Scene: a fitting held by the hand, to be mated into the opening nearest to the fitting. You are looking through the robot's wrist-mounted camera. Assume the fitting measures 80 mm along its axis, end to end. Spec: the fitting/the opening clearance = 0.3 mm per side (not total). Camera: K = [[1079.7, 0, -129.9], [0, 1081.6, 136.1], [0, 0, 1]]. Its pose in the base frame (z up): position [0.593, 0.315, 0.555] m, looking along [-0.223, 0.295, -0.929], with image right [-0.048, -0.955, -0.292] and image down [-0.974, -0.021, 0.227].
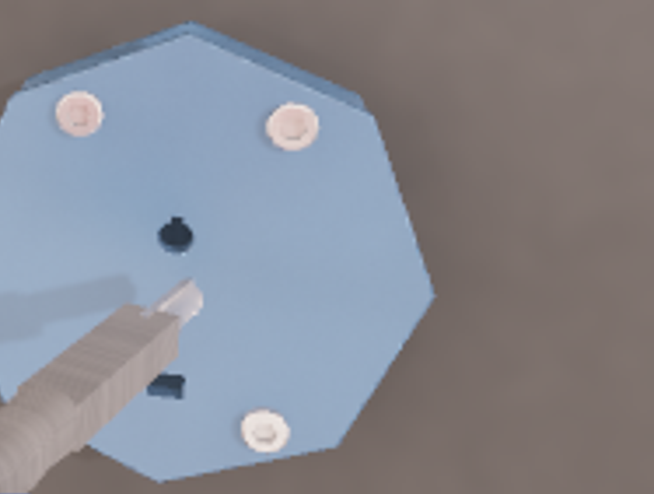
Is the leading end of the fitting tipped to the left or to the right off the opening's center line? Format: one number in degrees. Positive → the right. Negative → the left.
20
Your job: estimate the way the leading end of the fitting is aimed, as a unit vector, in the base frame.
[0.00, -0.34, -0.94]
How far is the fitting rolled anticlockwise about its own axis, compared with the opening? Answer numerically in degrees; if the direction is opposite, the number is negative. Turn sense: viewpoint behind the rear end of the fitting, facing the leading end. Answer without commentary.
1
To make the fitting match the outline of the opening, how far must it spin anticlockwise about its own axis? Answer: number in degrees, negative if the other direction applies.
-1
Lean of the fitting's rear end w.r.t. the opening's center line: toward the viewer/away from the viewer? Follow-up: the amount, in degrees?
1° away
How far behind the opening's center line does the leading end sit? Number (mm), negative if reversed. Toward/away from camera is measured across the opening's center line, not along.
4.8
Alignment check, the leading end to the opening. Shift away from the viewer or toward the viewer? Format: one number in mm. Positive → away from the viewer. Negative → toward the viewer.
-4.8
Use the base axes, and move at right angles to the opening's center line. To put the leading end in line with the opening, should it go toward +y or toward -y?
+y
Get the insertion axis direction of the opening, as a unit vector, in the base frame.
[0.00, 0.00, -1.00]
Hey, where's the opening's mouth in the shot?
[175, 238]
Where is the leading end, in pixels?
[188, 297]
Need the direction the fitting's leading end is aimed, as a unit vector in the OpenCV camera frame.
[0.60, -0.21, 0.77]
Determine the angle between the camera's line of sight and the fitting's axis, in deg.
29
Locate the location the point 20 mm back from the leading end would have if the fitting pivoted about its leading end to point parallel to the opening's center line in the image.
[185, 360]
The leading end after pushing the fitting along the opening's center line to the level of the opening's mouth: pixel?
[189, 271]
